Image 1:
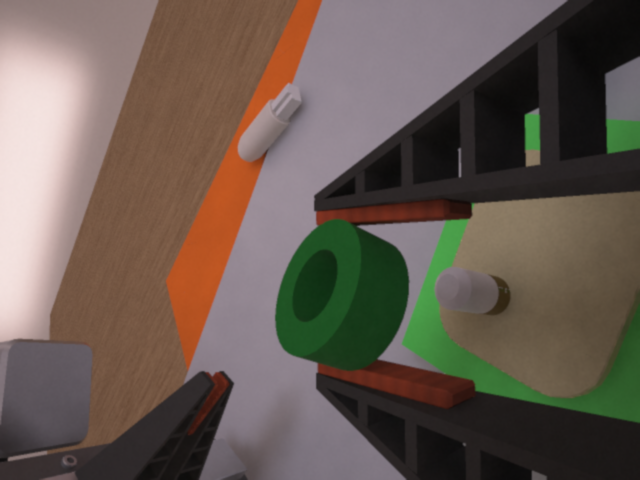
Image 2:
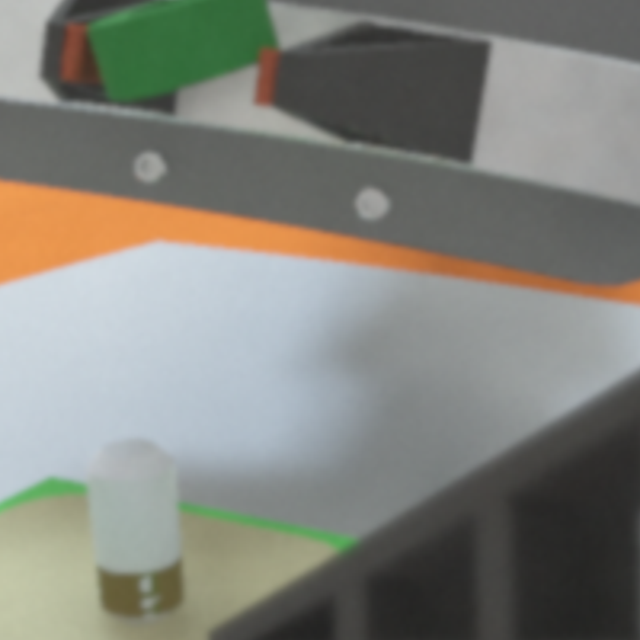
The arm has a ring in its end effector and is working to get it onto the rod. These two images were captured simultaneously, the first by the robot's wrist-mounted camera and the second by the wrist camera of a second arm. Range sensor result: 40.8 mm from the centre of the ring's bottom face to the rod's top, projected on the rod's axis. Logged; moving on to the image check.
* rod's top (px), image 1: (447,287)
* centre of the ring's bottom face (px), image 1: (361,303)
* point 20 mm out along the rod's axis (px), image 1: (388,276)
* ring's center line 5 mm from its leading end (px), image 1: (335,293)
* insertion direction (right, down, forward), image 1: [0.78, 0.17, 0.60]
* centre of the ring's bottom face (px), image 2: (195,74)
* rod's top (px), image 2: (128,447)
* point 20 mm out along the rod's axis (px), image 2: (114,277)
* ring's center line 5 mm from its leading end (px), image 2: (183,33)
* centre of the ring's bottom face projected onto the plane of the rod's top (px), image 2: (216,410)
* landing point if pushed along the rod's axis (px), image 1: (503,321)
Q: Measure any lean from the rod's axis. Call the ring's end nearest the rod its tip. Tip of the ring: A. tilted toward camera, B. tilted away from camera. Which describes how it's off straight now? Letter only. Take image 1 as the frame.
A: A
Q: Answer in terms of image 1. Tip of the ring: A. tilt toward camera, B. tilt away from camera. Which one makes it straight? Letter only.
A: B
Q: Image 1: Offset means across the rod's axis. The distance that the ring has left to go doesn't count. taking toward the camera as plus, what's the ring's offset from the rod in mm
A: +14.8 mm
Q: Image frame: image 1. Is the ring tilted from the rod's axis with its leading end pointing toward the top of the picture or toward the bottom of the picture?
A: down
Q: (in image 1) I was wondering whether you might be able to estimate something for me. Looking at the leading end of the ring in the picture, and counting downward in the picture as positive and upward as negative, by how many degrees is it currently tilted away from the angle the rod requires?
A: +11.2°
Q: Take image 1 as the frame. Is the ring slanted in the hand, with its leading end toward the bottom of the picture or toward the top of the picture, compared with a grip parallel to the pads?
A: down
